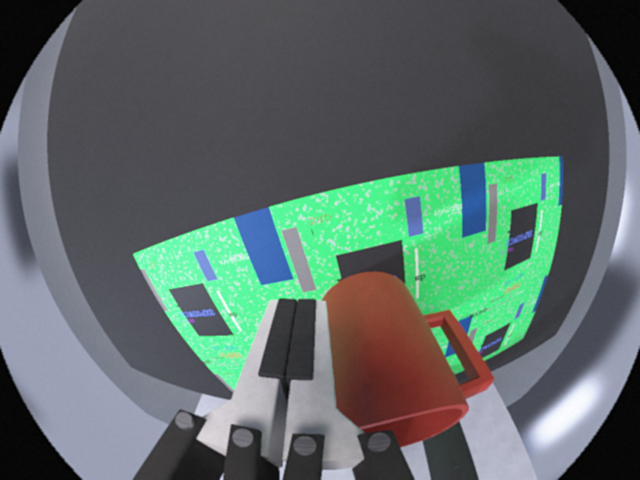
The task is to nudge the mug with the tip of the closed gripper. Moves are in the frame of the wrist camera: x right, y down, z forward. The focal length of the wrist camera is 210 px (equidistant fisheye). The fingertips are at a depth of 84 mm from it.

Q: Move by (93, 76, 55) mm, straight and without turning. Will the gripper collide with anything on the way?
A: Yes

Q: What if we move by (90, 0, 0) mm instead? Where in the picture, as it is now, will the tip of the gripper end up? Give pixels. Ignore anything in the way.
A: (477, 306)

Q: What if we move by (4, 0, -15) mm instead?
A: (305, 337)

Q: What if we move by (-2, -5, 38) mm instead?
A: (301, 290)

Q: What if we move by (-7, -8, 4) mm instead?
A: (283, 301)
